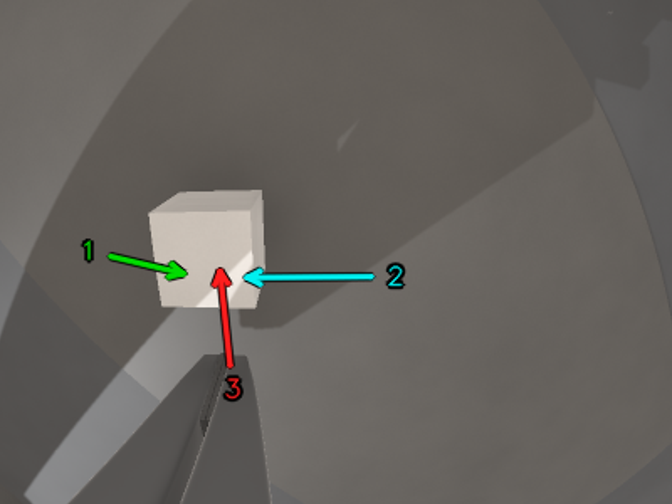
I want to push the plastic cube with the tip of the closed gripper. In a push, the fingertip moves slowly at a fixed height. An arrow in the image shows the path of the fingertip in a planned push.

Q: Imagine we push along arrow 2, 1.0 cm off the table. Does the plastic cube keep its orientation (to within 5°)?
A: No
